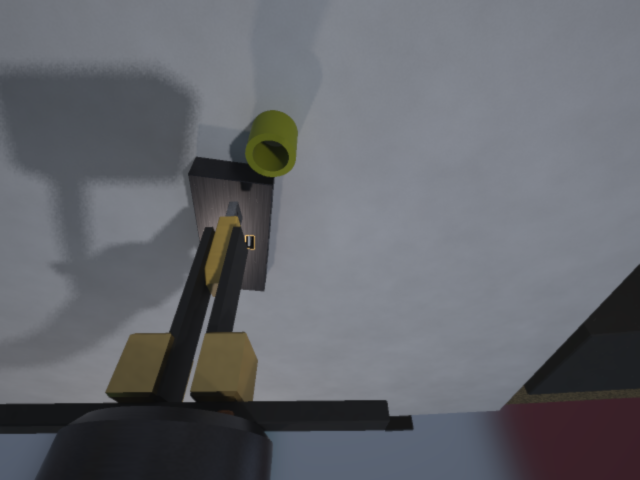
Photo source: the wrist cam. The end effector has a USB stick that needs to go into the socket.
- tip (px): (236, 209)
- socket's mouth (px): (250, 242)
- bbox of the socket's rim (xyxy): [246, 235, 254, 249]
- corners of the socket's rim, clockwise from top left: (246, 235), (254, 236), (254, 249), (246, 248)
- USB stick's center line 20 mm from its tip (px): (229, 238)
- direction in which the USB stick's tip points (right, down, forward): [-0.01, -0.75, 0.66]
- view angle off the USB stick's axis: 46°
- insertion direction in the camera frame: [-0.01, -0.74, 0.67]
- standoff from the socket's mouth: 9.0 mm
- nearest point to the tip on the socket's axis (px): (248, 253)
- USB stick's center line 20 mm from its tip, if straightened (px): (229, 238)
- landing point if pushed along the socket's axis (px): (239, 198)
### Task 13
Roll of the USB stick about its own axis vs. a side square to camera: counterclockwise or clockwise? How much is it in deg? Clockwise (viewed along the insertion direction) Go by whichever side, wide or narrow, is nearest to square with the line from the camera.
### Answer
22° counterclockwise
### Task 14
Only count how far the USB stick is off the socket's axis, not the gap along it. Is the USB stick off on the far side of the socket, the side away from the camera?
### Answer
No
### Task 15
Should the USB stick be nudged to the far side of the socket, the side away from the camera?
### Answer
Yes
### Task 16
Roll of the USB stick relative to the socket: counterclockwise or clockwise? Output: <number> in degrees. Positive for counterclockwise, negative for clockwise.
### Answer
+11
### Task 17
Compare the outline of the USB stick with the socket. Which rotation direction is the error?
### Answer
Counterclockwise
